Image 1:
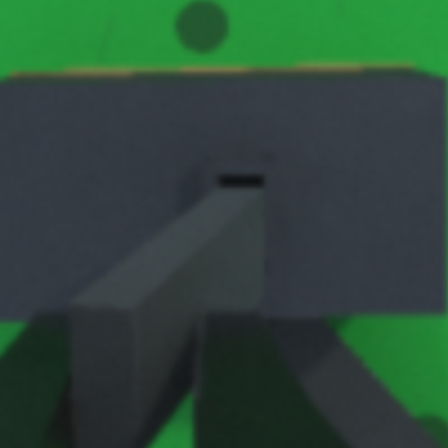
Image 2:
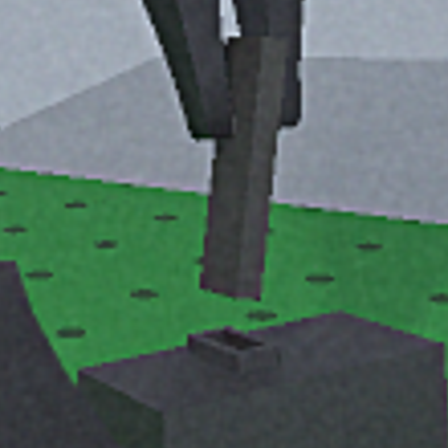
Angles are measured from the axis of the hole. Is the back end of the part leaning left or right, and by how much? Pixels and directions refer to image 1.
Left, 13.0°
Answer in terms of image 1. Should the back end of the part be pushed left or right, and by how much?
Right, 13.0°
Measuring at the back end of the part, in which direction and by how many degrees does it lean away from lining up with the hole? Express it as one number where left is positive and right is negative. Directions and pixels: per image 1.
+13.0°
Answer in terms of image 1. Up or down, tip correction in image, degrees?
Down 2.4°
